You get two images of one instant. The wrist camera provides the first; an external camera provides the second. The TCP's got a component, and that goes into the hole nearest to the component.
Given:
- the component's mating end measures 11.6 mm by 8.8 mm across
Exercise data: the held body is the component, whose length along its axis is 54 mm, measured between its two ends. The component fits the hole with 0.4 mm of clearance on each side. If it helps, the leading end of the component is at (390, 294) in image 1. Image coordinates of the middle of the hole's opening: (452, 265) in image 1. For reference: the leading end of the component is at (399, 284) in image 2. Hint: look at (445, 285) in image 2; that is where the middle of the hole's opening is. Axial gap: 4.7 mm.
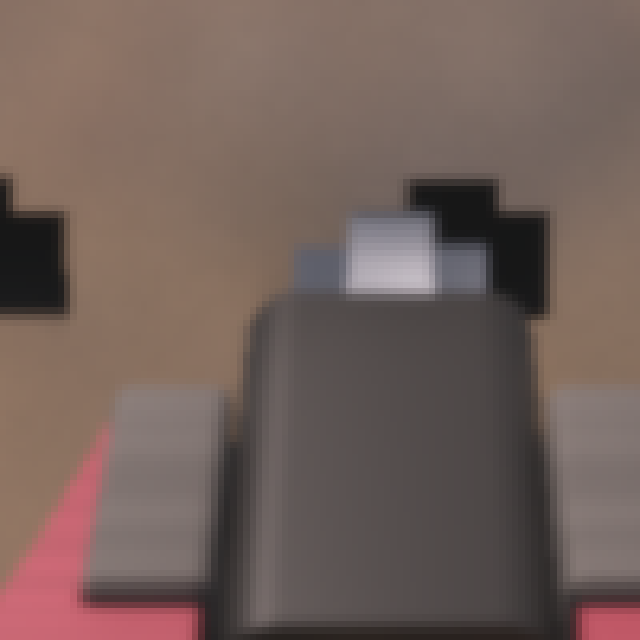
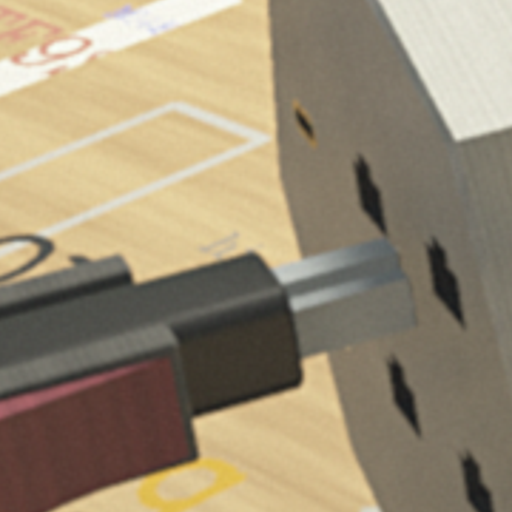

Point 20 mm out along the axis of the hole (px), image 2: (287, 330)
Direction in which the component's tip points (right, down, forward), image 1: [-0.03, -0.40, 0.92]
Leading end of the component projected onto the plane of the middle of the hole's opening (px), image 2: (435, 273)
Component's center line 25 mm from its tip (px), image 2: (200, 340)
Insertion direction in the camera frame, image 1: [-0.03, -0.40, 0.92]
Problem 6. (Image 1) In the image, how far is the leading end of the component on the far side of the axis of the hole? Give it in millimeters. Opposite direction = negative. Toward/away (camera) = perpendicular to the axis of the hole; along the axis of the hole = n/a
-0.1
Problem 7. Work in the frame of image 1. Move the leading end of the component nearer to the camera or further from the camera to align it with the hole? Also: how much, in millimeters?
Further, 0.1 mm
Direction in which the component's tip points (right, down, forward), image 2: [0.91, -0.25, 0.33]
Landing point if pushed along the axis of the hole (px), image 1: (390, 265)
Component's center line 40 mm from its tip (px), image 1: (389, 606)
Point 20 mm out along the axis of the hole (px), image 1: (458, 399)
